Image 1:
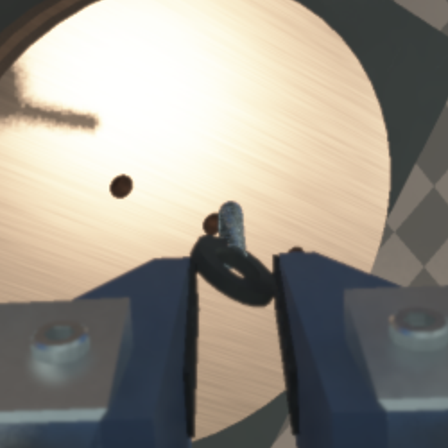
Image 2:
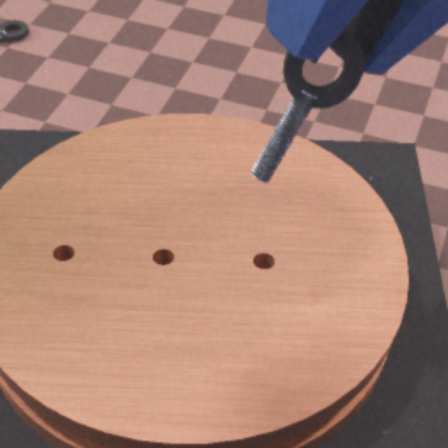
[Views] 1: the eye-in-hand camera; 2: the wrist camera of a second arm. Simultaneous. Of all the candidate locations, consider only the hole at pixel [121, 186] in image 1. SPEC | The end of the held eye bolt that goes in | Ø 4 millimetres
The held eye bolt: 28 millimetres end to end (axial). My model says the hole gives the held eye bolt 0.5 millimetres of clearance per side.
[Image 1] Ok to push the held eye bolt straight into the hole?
No. Tilt the held eye bolt's back end 27.1 degrees right, pivoting on its tip. Move the held eye bolt 7.1 mm left and 5.1 mm down in the image. Then push it straight in.
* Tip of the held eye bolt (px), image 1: (230, 211)
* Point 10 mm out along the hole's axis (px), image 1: (141, 204)
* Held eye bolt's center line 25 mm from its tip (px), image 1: (234, 281)
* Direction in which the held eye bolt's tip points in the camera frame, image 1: [0.04, -0.24, 0.97]
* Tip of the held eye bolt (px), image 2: (259, 177)
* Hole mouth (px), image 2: (264, 261)
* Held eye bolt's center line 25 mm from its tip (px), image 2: (334, 47)
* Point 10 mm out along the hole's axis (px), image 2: (268, 228)
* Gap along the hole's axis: 30.5 mm
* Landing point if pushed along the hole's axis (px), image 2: (247, 287)
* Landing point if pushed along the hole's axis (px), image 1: (155, 156)

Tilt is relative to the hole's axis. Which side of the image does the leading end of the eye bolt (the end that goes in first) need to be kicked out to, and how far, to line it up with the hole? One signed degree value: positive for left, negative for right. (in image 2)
-22.4°
